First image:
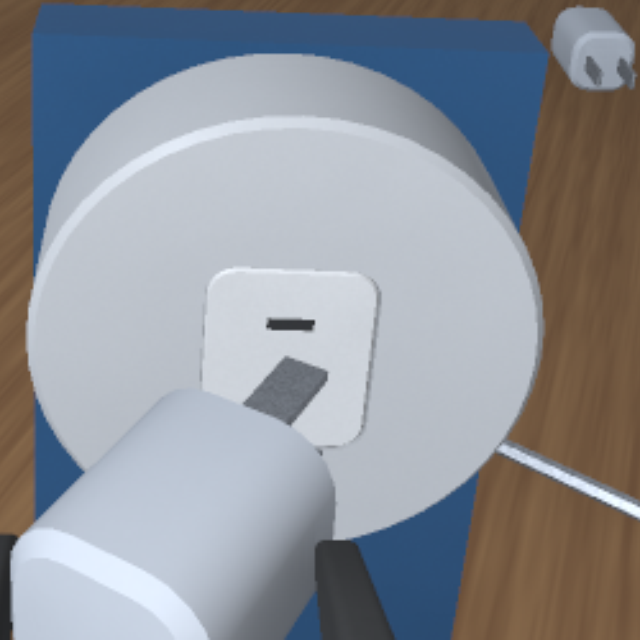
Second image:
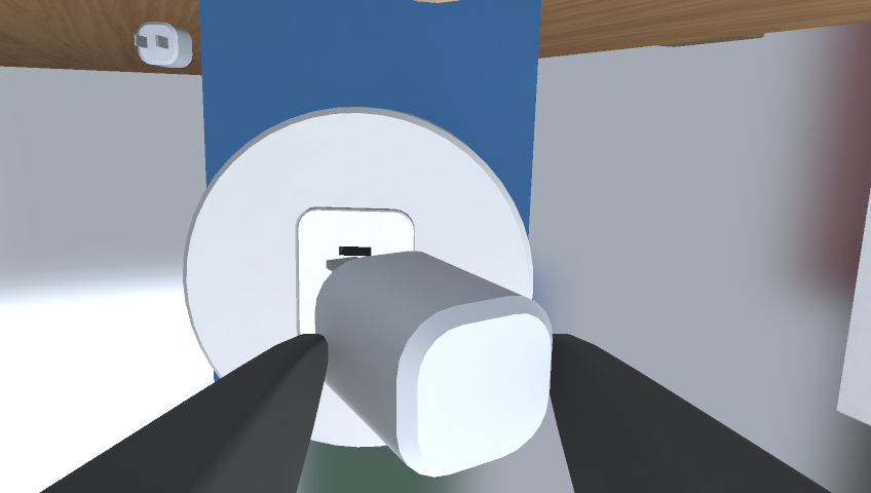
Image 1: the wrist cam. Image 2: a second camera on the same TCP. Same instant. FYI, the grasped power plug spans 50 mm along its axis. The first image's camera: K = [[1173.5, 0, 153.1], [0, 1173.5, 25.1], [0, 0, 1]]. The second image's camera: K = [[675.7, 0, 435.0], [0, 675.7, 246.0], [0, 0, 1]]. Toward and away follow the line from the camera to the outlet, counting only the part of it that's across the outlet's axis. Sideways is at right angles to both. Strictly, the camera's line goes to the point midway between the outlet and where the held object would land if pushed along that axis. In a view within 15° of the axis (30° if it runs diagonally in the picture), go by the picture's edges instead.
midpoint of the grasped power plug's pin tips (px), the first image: (304, 406)
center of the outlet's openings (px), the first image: (287, 361)
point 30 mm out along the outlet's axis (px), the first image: (308, 518)
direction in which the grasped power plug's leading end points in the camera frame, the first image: [0.53, -0.26, 0.81]
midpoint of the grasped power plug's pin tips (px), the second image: (341, 292)
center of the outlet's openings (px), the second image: (354, 280)
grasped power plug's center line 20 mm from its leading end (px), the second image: (387, 323)
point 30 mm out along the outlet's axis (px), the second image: (334, 324)
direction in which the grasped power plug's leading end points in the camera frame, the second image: [-0.51, -0.21, 0.83]
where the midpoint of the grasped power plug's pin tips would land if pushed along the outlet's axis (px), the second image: (347, 280)
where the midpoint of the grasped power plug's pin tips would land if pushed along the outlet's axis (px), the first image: (298, 361)
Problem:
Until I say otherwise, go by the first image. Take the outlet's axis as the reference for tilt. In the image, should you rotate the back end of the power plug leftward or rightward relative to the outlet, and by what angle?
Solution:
Rightward, 30°
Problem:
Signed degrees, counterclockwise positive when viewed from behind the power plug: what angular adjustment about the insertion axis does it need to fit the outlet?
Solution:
-2
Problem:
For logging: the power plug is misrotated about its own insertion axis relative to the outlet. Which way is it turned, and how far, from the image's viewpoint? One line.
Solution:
counterclockwise 2 degrees
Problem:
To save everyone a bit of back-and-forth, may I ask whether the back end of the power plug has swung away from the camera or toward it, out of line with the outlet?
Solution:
Toward
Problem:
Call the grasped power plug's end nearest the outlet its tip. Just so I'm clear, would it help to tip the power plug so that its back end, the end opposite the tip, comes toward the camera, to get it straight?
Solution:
No
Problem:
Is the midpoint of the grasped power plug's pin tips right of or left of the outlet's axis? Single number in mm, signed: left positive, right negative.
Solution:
-1.6
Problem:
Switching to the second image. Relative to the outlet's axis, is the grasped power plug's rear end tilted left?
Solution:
no
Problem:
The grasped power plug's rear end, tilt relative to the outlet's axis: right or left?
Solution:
right
